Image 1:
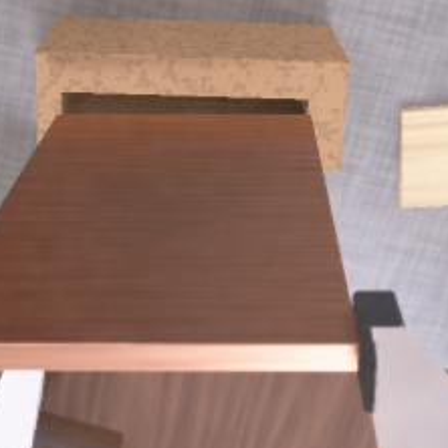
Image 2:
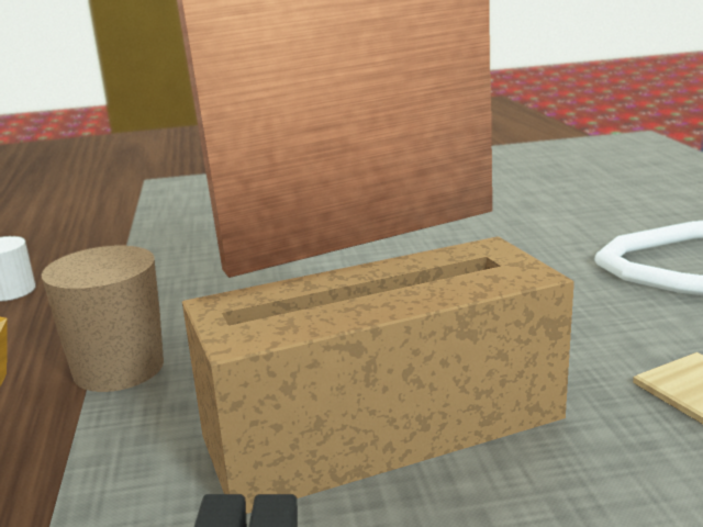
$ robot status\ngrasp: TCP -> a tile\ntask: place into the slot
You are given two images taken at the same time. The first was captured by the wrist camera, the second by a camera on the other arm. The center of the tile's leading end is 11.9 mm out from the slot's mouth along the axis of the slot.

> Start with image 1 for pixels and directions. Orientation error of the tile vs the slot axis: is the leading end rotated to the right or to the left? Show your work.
Leading end at (184, 122)
50 mm back along its center line: (164, 220)
If it were straight, that would be at (173, 221)
The difference has a component of 9.1 px to the left
At about 5.14 px/mm, that's 9.1 / 5.14 = 1.8 mm
Its back end leans asin(1.8 / 50) = 2° that way, so its leading end points to the right
Answer: right
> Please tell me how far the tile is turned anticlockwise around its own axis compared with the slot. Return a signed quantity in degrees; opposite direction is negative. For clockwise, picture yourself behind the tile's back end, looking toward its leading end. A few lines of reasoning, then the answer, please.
Across its leading end, its midline runs from (58, 122) to (310, 122)
Matched to the slot, that would run from (57, 117) to (310, 127)
So it's rolled about 3° anticlockwise
Answer: 3
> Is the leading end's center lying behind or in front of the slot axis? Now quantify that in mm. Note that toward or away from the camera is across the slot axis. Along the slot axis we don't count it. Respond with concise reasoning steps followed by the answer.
Image 1: leading end at (184, 122), slot at (185, 107)
Image 2: leading end at (364, 239), slot at (367, 288)
Let g be the gap along the axis, d the offset away from image 1's camera, and s the offset to the right in image 1
s ≈ 0.1 mm
In image 1 it looks 3.9 mm out along the axis: 0.37 g + 0.93 d = 3.9
In image 2 it looks 11.0 mm out along the axis: 0.91 g - 0.4 d + 0.12 s = 11.0
Solving: g = 11.8 mm, d = -0.5 mm
Answer: 0.5 mm in front
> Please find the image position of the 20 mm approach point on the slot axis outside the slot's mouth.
(182, 137)
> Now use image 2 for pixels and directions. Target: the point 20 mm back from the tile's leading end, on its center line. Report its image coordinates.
(357, 153)
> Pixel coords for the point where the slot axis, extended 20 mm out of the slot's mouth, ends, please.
(363, 206)
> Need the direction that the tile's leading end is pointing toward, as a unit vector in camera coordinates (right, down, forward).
[0.09, 0.91, 0.40]
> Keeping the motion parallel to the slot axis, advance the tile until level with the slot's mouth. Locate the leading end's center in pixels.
(366, 287)
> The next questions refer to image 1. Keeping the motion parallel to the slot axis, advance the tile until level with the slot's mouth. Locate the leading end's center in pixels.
(186, 105)
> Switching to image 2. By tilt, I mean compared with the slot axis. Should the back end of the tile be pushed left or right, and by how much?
Right, 2°
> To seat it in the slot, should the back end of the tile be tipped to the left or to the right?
right
